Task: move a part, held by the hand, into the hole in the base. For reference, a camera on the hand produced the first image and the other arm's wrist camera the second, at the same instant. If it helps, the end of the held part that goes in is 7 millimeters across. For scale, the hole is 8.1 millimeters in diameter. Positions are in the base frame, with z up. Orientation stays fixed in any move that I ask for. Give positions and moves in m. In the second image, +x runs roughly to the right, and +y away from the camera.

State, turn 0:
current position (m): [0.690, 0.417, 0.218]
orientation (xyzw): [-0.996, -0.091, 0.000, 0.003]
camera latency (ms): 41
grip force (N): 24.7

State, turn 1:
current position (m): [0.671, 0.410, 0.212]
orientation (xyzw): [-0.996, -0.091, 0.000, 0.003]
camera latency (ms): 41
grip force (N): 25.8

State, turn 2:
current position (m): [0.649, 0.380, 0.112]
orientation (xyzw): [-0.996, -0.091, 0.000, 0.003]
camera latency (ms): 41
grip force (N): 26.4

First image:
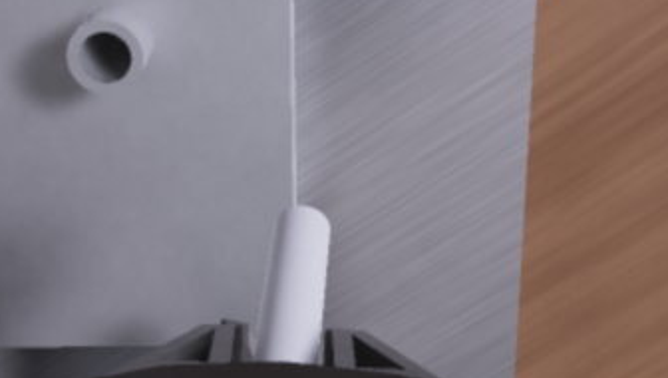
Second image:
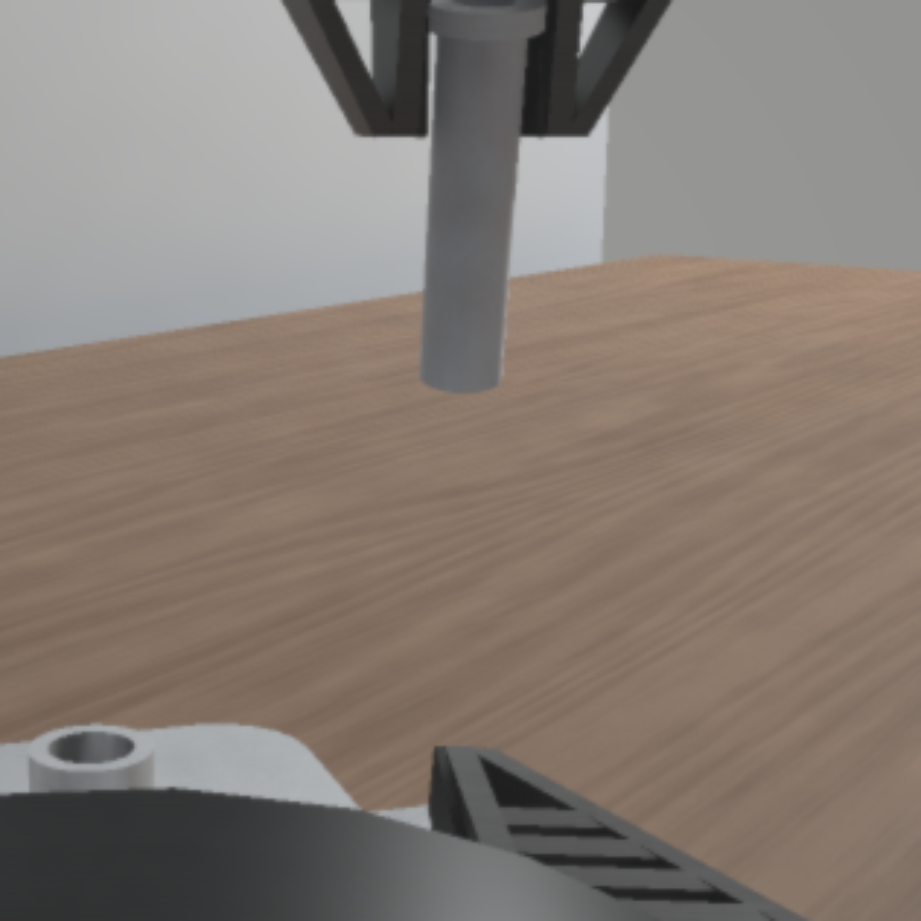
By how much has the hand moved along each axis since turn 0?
[-0.041, -0.037, -0.106]
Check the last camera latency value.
41 ms
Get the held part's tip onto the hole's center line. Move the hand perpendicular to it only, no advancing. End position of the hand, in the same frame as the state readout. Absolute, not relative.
[0.617, 0.386, 0.112]
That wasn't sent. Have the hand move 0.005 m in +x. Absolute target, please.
[0.654, 0.380, 0.112]
